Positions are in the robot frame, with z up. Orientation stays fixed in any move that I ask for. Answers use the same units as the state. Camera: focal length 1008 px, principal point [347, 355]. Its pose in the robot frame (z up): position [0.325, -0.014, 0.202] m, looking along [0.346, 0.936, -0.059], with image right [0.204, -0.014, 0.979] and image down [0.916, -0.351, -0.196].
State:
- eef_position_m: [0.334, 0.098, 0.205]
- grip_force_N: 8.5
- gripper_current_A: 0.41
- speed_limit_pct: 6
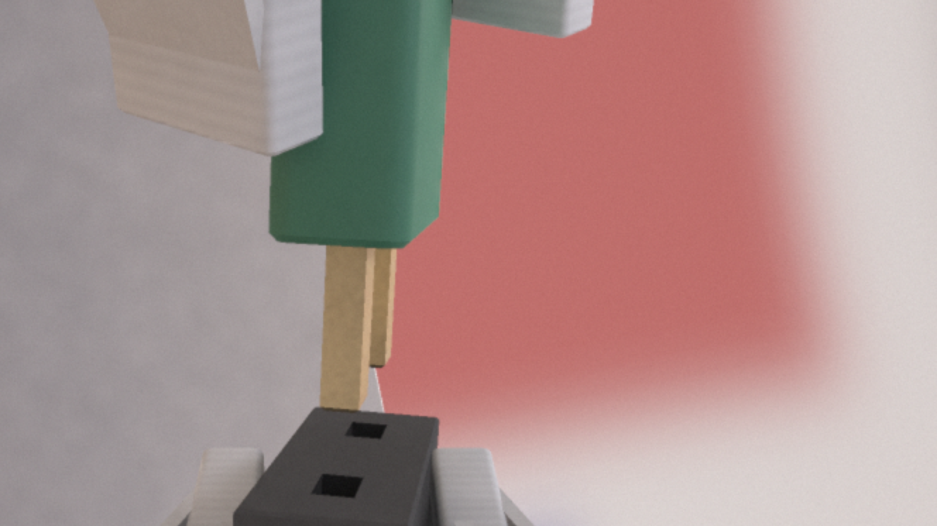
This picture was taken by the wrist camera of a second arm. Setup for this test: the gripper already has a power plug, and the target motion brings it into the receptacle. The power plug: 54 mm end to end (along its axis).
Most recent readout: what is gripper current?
0.41 A
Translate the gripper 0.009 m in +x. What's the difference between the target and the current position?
[0.009, 0.000, 0.000]
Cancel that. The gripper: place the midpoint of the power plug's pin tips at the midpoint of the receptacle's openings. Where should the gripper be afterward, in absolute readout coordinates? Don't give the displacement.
[0.342, 0.097, 0.203]
